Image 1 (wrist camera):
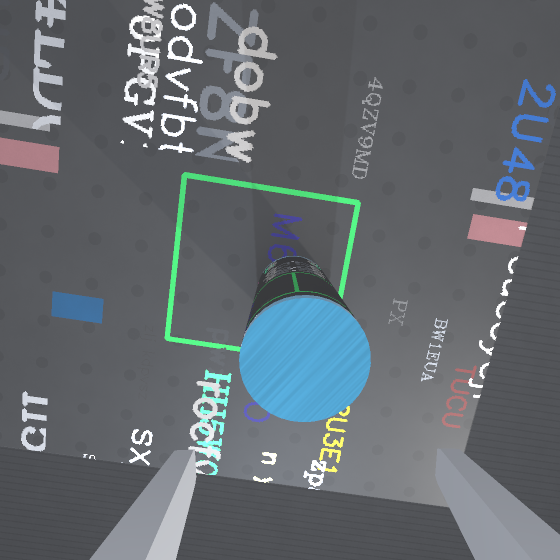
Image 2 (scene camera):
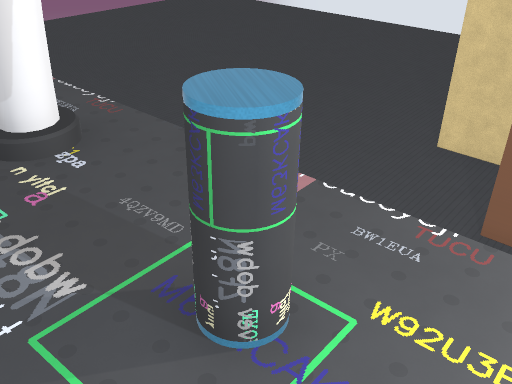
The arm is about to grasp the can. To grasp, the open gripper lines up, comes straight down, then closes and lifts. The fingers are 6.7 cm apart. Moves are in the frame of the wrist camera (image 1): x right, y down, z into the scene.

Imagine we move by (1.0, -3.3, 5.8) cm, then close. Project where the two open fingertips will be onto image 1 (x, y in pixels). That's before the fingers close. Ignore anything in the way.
(249, 320) and (404, 320)

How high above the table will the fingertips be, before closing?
12.0 cm

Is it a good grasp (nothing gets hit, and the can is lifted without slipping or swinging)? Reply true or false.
false
